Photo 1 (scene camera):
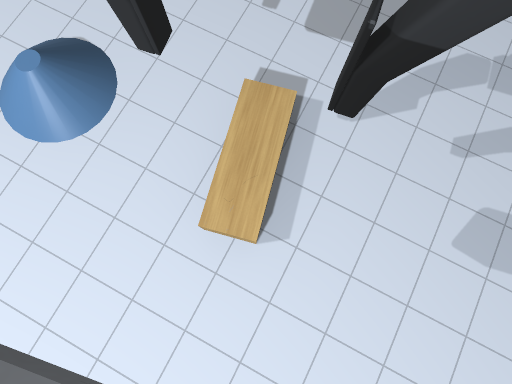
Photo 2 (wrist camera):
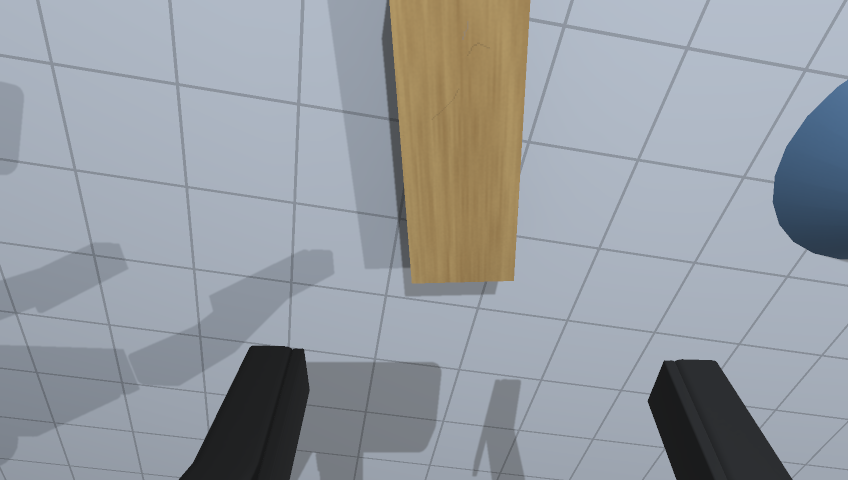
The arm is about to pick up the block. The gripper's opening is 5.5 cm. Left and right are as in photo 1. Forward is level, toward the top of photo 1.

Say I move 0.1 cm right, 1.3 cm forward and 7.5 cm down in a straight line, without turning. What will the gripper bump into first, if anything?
Nothing
